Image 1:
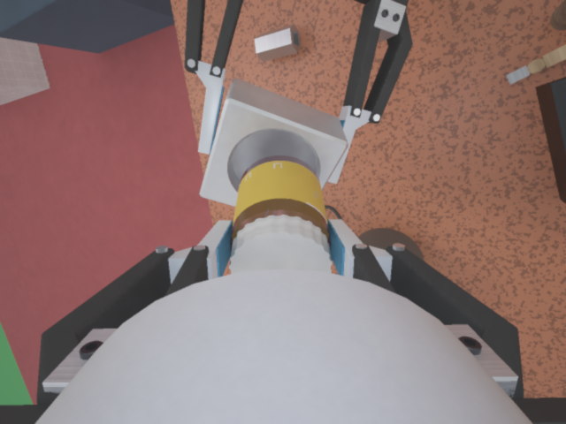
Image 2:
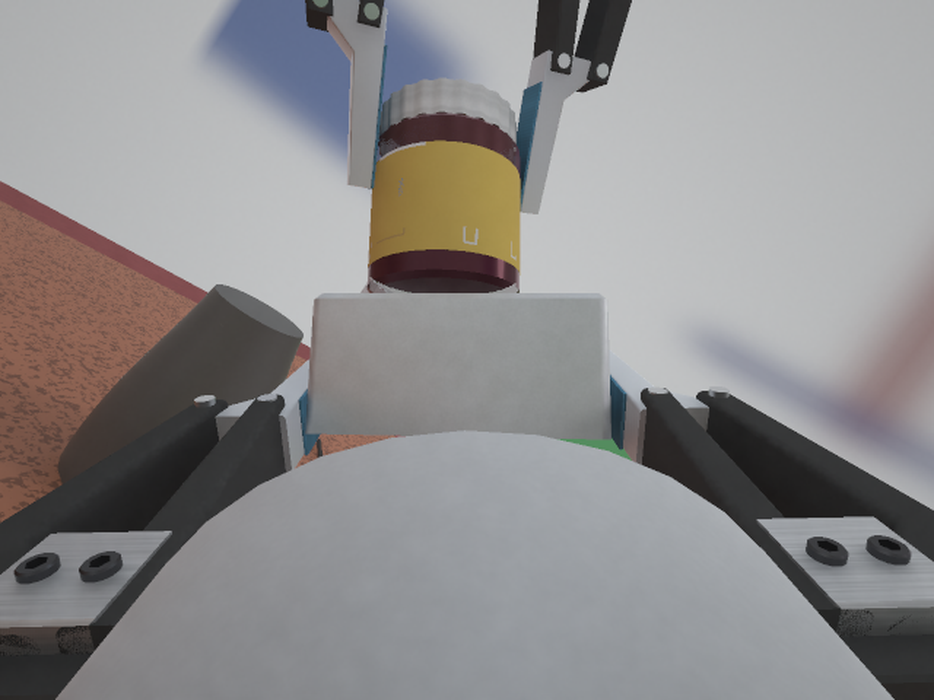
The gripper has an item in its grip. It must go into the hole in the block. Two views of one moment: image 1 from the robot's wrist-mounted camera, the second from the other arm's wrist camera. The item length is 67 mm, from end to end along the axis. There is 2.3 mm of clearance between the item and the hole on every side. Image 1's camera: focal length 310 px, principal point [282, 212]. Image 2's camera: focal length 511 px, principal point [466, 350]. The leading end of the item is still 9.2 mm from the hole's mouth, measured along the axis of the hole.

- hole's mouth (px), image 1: [274, 171]
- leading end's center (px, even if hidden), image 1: [280, 189]
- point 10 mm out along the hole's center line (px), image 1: [273, 180]
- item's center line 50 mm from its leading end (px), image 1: [280, 244]
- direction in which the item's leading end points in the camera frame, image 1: [-0.01, -0.65, 0.76]
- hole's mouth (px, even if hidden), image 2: [459, 320]
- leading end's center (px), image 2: [443, 298]
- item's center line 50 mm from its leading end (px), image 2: [447, 166]
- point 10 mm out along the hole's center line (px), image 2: [460, 292]
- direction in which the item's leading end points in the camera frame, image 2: [-0.02, 0.99, -0.16]
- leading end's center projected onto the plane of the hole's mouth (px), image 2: [442, 324]
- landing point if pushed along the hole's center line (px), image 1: [279, 181]

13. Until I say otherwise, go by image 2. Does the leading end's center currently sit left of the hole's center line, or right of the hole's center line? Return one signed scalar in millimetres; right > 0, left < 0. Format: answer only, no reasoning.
-5.8

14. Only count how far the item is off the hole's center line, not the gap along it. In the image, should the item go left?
No

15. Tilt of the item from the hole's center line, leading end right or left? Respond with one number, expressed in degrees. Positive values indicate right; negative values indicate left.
0

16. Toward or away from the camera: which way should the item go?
Toward the camera
